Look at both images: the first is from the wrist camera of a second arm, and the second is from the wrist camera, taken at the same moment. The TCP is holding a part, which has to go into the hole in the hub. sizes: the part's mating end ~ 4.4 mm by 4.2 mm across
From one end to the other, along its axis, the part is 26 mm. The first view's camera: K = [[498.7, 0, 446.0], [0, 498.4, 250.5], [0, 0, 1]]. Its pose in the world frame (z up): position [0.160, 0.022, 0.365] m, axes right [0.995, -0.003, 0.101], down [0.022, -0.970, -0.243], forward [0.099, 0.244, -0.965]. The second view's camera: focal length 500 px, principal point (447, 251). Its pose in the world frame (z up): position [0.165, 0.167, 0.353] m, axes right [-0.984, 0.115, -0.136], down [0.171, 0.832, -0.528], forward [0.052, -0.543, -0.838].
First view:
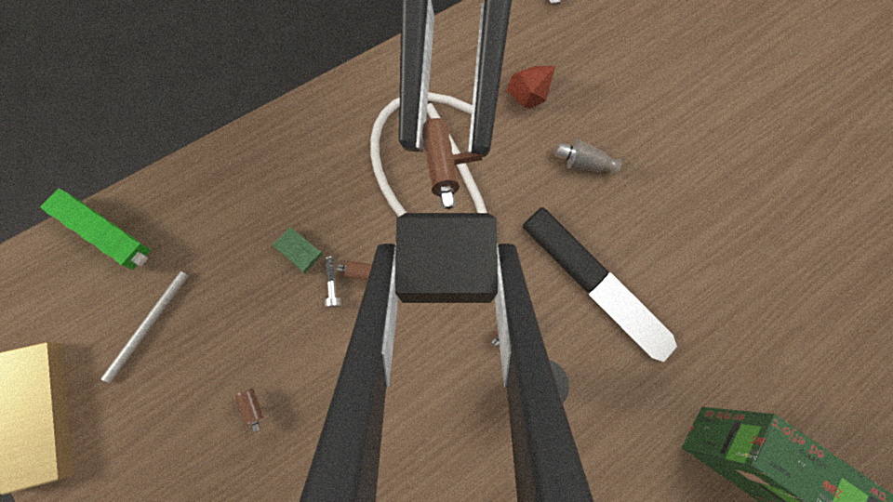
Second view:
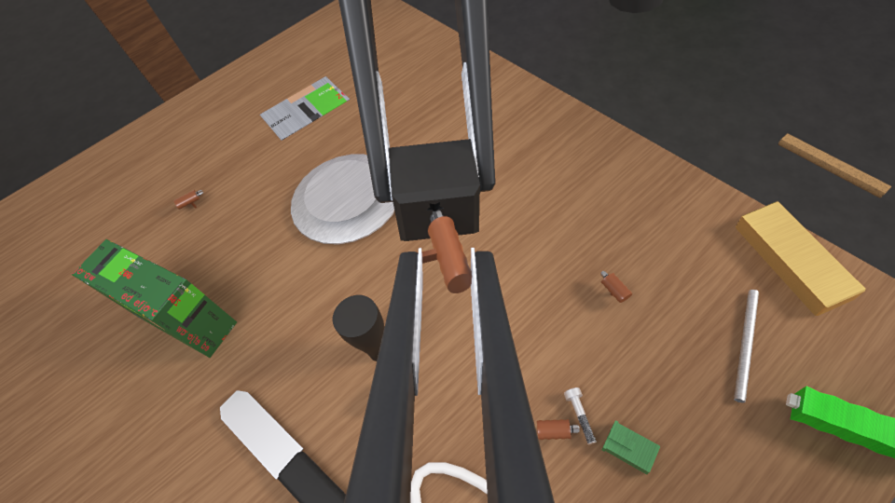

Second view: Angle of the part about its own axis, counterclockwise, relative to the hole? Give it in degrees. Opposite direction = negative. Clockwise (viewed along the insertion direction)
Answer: -2
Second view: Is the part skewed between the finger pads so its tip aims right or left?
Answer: Left
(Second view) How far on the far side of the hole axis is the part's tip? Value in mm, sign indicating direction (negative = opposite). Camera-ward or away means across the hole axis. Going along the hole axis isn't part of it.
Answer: -0.2
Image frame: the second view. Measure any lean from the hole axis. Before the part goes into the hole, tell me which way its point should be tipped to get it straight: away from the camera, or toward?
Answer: Away
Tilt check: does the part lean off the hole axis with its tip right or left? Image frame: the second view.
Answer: Left
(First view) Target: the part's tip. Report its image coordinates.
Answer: (449, 207)
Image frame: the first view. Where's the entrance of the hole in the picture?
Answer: (449, 216)
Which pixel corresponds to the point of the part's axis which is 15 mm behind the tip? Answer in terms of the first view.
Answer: (440, 161)
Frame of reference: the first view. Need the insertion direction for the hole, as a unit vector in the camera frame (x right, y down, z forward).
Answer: [0.00, 0.98, -0.22]
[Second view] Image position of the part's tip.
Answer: (435, 213)
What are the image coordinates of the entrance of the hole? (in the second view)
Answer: (434, 207)
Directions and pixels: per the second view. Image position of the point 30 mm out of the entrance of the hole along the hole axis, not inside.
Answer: (445, 287)
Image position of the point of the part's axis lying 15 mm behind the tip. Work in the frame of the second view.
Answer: (449, 251)
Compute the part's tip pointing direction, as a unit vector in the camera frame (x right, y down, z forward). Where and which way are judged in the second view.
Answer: [-0.28, -0.81, 0.51]
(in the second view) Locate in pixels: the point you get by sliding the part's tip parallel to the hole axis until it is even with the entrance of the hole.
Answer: (435, 207)
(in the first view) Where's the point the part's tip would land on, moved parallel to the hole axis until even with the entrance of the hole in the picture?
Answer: (449, 216)
